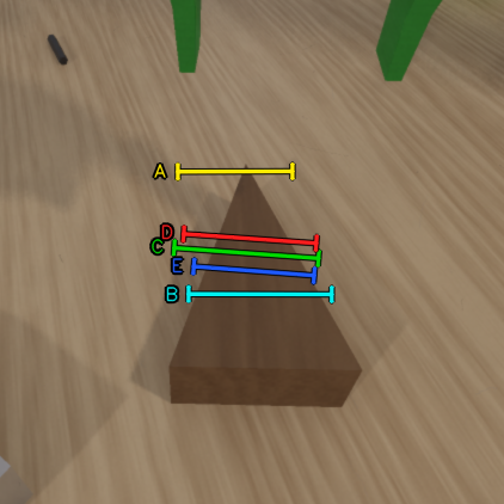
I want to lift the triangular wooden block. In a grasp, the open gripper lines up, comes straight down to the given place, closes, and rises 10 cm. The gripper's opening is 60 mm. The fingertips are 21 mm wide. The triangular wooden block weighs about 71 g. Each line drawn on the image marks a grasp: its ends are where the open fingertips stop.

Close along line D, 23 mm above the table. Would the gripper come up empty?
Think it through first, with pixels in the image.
Open fingertips: [183, 233] and [316, 243]
Way in: clear.
The fingers overlap it by 7 mm from their tips.
Width at the pads: 32 mm
Once gripped, the pads press on it about 15° from head-on.
Weight: about 71 g
Center of mass: [253, 304], 31 mm horizontally from the middle of where it's gripped
The pads can hold that.
Answer: No
